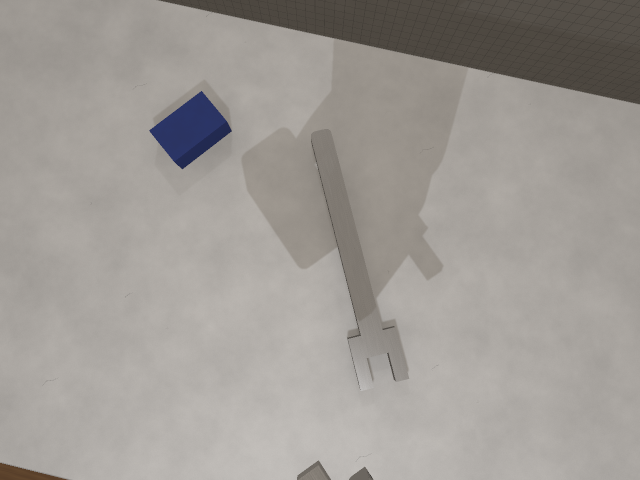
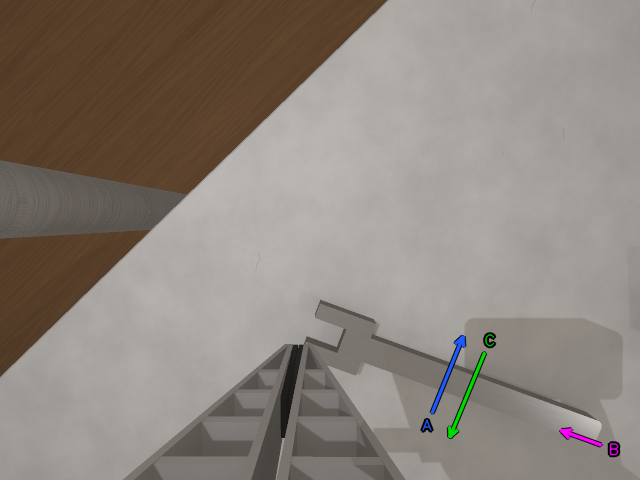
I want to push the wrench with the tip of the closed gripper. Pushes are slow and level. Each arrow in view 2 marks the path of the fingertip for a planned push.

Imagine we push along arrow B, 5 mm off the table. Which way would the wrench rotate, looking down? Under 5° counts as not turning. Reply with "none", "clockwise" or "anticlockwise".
none
